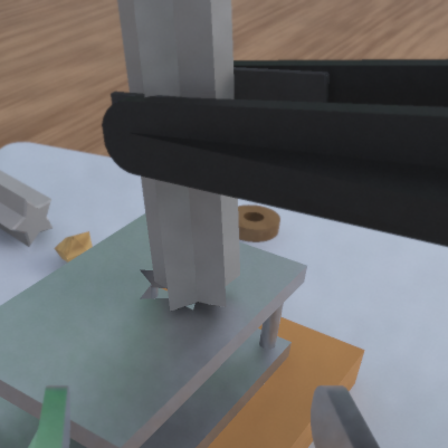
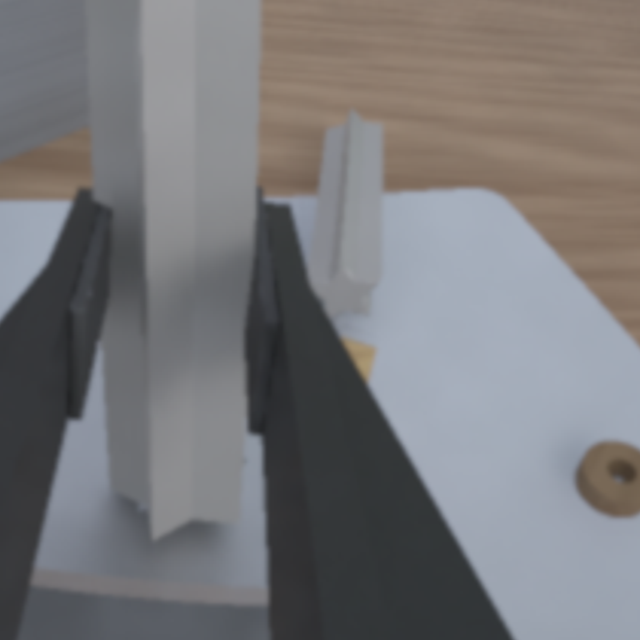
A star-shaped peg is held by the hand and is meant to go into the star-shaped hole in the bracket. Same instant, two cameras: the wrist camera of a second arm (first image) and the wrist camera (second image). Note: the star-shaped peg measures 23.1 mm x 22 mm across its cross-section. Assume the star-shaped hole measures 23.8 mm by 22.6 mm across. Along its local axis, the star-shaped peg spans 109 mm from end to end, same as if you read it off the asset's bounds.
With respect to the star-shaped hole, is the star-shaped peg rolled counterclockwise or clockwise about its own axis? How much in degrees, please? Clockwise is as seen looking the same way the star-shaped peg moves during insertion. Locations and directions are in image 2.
counterclockwise, 15°
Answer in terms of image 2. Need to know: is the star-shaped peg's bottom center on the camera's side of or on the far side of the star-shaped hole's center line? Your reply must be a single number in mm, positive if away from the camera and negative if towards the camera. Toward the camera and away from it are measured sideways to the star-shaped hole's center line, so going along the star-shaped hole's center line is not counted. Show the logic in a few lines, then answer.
Image 2: bottom at (181, 495), star-shaped hole at (182, 471)
Image 1: bottom at (197, 288), star-shaped hole at (176, 284)
Let g be the gap along the axis, d the offset away from image 2's camera, and s the offset to the right in image 2
s ≈ 0.7 mm
In image 2 it looks -4.2 mm out along the axis: 0.65 g + 0.76 d = -4.2
In image 1 it looks 5.7 mm across the axis (right is positive): -0.78 d + 0.62 s = 5.7
Solving: g = 1.4 mm, d = -6.8 mm
Final answer: -6.8
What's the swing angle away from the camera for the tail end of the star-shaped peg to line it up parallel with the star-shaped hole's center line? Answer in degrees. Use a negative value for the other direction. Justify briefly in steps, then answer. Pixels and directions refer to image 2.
If it were straight, the star-shaped peg would be seen about 39° from end-on
It's seen about 44° from end-on
Its tail end leans 44 - 39 = 5° away from the camera, so its bottom points towards the camera
Final answer: -5
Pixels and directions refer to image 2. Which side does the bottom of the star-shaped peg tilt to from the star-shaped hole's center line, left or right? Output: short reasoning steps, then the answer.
Bottom at (181, 495)
50 mm back along its center line: (181, 245)
If it were straight, that would be at (226, 266)
The difference has a component of 47.8 px left
At about 7.28 px/mm, that's 47.8 / 7.28 = 6.6 mm
Its tail end leans asin(6.6 / 50) = 8° that way, so its bottom points right
Final answer: right
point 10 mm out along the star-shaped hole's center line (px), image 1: (178, 252)
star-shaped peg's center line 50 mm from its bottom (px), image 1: (182, 106)
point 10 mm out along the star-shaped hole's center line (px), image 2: (189, 434)
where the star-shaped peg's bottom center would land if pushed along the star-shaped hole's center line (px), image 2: (180, 500)
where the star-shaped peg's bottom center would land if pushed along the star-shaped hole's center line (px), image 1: (197, 293)
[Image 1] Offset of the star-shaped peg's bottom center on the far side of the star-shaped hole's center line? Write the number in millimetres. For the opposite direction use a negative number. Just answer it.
-3.5
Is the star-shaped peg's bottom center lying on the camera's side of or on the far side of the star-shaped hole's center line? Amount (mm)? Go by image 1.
camera's side, 3.5 mm
